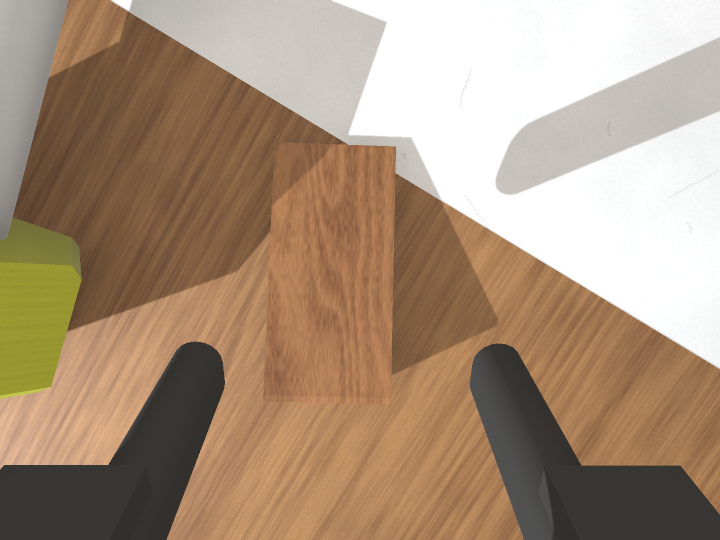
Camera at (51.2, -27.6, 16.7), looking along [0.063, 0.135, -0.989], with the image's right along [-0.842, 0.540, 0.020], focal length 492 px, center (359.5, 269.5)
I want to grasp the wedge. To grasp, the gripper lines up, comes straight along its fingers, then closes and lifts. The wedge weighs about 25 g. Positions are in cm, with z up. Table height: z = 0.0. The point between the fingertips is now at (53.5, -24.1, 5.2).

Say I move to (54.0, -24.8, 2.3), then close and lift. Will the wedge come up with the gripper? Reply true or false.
false

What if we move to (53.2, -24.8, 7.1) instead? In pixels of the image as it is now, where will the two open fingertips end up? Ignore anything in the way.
(191, 364) and (485, 366)

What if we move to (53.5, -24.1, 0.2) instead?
(261, 319) and (435, 320)

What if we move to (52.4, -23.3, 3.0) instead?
(293, 344) and (499, 345)

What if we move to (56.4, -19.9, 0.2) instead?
(260, 458) and (427, 458)

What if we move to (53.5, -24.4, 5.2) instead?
(216, 357) and (462, 359)
